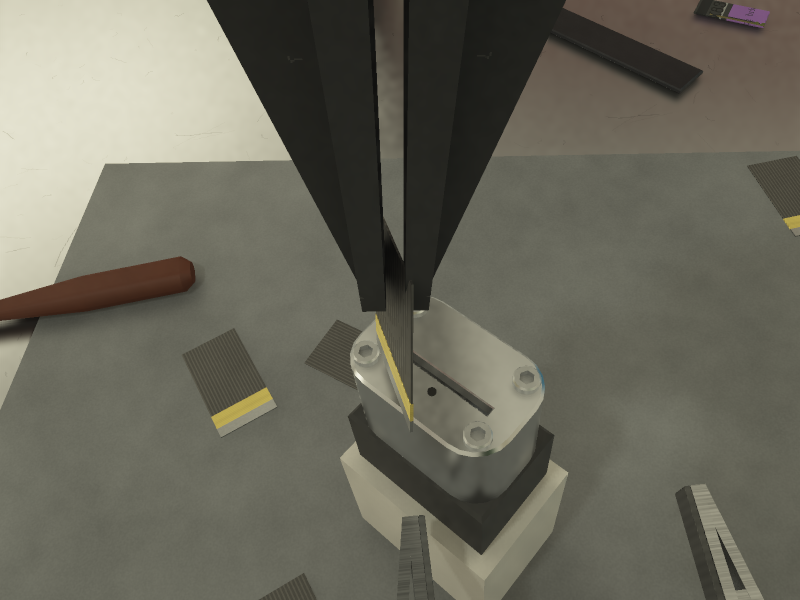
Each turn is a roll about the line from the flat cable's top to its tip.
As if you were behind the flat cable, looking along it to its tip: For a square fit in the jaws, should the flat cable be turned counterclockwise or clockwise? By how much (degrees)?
Clockwise, 16.2°
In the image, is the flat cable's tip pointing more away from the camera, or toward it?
Away
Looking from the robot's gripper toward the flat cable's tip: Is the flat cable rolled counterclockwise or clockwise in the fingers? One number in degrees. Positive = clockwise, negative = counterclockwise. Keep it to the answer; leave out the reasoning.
-16.2
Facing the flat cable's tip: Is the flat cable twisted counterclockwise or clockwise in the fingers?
Clockwise
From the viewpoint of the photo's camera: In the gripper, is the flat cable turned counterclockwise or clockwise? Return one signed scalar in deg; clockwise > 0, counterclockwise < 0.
-16.2
